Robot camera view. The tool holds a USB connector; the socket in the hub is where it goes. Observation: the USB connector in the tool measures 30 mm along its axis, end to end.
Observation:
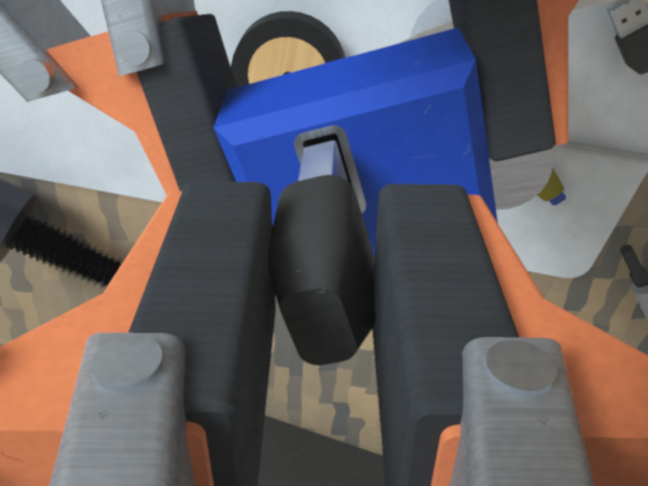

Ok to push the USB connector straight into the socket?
No. Swing the USB connector's rear end 2.2° right and 2.2° away from the camera, pivoting on its tip. Then slide it straight in.
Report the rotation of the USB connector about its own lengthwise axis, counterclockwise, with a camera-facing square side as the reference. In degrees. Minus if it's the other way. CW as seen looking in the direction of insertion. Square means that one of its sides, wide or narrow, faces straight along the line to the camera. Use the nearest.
20.2
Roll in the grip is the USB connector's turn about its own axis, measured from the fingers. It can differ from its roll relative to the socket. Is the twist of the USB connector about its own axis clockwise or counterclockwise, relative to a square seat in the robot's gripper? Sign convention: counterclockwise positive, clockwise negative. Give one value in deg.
17.0
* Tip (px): [331, 182]
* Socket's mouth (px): [331, 175]
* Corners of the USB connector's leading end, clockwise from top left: [303, 147], [335, 139], [358, 214], [327, 221]
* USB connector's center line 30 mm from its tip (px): [319, 327]
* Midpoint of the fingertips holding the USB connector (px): [324, 253]
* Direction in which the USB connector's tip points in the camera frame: [0.05, -0.56, 0.83]
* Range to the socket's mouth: 8.7 cm
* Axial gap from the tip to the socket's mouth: 1.9 mm
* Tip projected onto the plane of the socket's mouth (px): [331, 175]
